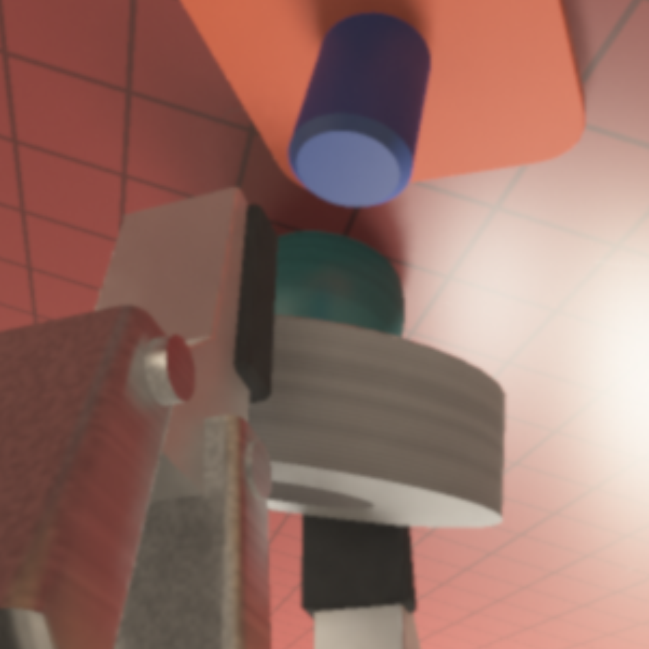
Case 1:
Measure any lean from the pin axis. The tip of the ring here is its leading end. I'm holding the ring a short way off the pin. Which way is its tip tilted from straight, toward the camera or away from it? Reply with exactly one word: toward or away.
toward
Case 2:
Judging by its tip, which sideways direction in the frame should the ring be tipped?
Right
